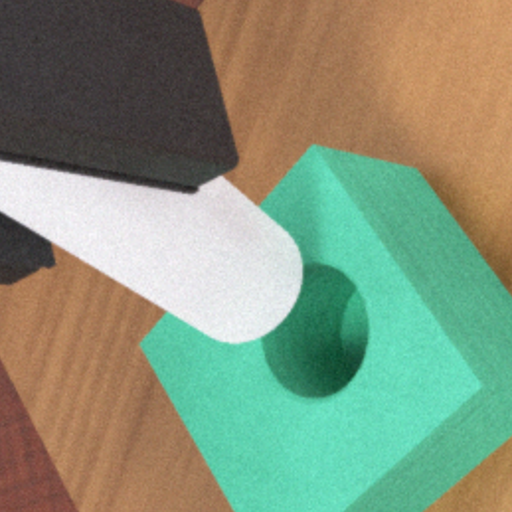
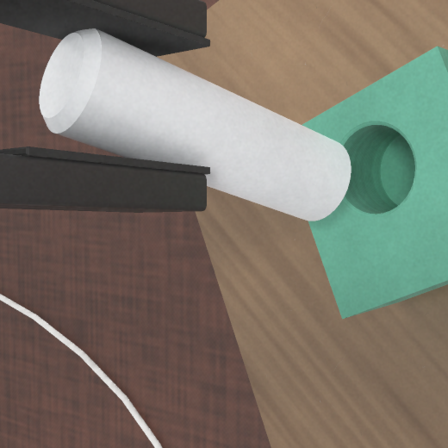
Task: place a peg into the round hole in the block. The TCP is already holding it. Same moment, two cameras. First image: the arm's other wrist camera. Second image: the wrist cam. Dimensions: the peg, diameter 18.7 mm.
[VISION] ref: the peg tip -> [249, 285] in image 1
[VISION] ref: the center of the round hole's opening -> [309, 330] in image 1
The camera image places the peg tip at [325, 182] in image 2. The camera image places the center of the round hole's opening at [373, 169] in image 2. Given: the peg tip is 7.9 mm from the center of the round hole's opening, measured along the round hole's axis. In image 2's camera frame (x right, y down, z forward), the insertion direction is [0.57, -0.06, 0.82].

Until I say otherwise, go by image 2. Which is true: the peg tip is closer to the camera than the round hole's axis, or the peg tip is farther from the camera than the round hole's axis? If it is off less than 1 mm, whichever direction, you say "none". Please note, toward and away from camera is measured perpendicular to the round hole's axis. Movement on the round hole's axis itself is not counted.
farther
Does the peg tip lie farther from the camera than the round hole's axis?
yes
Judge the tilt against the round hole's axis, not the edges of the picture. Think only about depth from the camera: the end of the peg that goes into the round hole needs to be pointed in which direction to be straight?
Away from the camera
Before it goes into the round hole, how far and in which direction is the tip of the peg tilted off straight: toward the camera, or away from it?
13° toward the camera
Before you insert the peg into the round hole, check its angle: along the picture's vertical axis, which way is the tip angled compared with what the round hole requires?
Down
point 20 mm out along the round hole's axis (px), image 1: [219, 328]
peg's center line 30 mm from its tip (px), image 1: [140, 206]
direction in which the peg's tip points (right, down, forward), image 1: [0.40, 0.27, 0.87]
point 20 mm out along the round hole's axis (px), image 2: [324, 168]
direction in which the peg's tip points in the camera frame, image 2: [0.71, 0.23, 0.67]
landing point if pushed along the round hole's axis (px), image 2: [343, 182]
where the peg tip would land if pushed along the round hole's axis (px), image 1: [283, 287]
